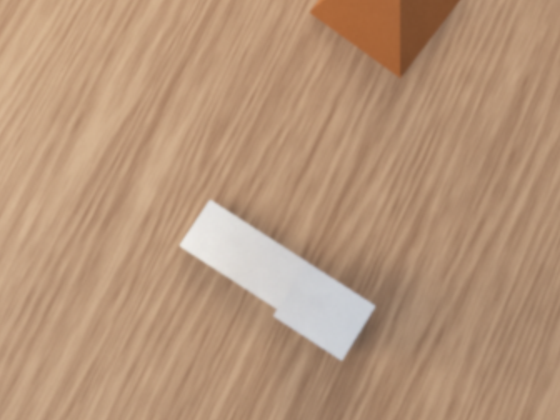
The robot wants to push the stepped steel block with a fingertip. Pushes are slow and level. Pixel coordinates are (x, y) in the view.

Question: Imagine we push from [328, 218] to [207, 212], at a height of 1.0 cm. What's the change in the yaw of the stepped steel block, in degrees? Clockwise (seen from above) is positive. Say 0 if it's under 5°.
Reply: -15
